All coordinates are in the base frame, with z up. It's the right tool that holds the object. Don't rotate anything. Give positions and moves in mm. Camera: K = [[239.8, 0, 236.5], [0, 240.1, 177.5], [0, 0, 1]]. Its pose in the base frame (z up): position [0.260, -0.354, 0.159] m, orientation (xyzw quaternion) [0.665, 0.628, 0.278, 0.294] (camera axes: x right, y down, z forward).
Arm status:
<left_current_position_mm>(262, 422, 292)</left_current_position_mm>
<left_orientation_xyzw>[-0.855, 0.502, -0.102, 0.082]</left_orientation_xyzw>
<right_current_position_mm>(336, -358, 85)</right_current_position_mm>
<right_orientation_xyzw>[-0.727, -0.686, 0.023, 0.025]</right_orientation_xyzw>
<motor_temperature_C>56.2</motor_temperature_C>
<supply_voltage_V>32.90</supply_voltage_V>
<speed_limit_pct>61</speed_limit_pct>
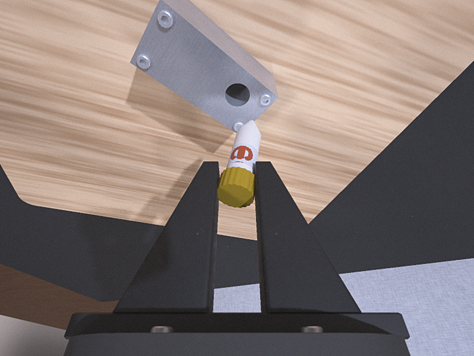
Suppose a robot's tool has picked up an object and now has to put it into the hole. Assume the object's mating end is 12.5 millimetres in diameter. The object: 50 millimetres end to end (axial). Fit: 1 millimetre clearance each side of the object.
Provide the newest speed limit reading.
61%

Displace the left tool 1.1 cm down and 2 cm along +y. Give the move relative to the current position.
(0, 20, -11)
